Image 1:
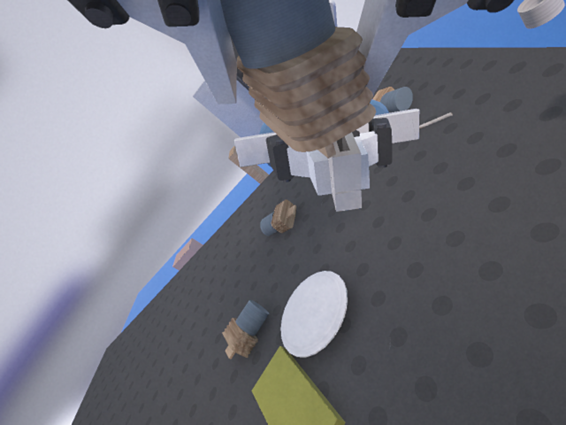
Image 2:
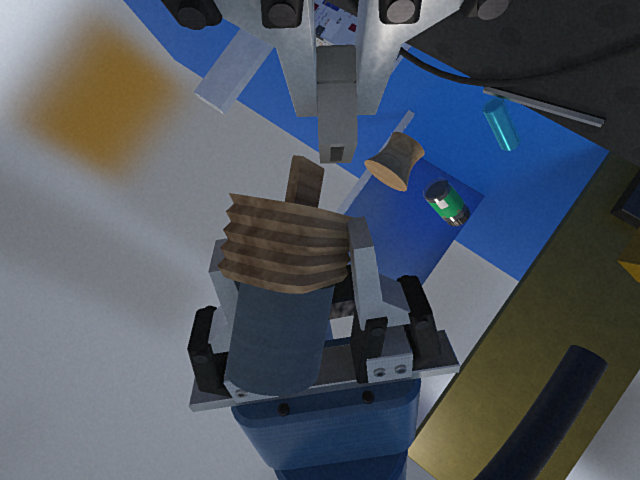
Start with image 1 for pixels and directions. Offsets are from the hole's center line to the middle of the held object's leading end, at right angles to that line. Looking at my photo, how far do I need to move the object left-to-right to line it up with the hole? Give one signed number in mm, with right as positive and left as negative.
+7.1 mm
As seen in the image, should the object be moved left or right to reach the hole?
Right
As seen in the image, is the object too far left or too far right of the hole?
Too far left
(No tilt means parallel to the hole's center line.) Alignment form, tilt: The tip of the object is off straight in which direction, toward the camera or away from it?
The tip is off straight by 2.9° away from the camera.
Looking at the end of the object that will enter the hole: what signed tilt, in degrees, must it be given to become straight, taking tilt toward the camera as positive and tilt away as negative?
2.9°
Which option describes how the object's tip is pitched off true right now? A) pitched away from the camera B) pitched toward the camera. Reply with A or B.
A
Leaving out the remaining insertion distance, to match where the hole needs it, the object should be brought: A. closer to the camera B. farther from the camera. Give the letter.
B
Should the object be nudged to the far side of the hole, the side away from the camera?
Yes
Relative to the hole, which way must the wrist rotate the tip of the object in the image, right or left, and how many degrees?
Left, 11.1 degrees
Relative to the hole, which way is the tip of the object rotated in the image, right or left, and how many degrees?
Right, 11.1 degrees
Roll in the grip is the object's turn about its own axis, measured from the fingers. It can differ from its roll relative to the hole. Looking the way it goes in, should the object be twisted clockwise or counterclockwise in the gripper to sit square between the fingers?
It should be twisted clockwise in the gripper.
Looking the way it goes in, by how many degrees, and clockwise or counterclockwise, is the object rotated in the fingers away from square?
It's rotated 21.0° counterclockwise away from square.
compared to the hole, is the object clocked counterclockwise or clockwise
counterclockwise
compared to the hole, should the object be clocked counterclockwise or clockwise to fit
clockwise
